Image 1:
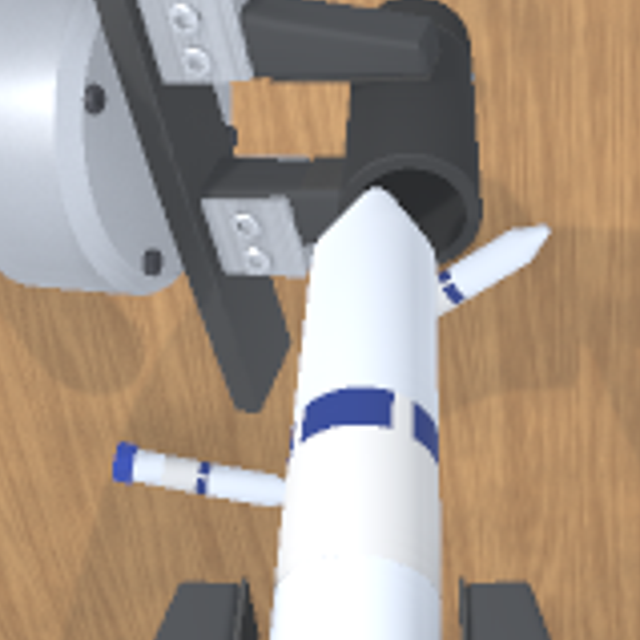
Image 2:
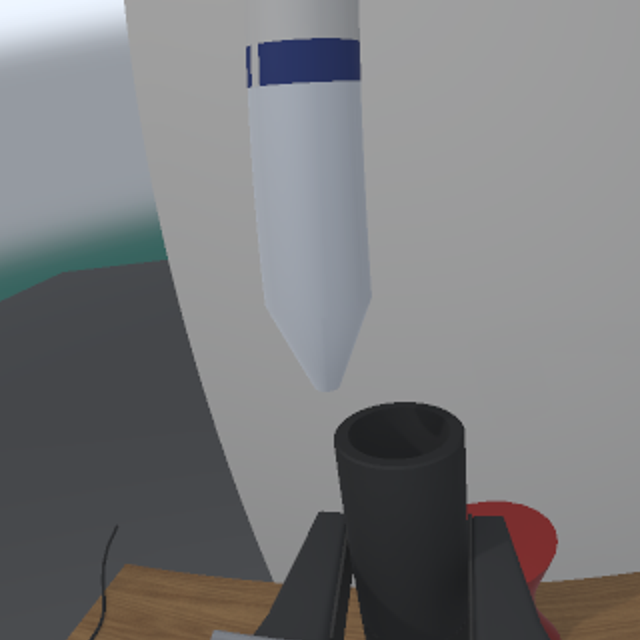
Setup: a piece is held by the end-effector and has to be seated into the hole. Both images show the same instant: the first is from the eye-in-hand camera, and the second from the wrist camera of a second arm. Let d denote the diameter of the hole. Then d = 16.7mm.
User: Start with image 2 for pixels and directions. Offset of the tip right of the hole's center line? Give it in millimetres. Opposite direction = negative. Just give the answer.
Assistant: -10.6

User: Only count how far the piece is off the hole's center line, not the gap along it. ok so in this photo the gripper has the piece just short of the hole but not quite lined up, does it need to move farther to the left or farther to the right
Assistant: farther to the right
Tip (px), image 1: (377, 200)
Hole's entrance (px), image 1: (410, 215)
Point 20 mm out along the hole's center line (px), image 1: (409, 302)
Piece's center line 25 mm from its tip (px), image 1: (371, 318)
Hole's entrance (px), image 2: (399, 431)
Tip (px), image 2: (327, 386)
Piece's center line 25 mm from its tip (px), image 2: (312, 227)
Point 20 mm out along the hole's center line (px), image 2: (390, 317)
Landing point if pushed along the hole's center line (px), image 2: (334, 439)
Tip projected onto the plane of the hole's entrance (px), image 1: (379, 161)
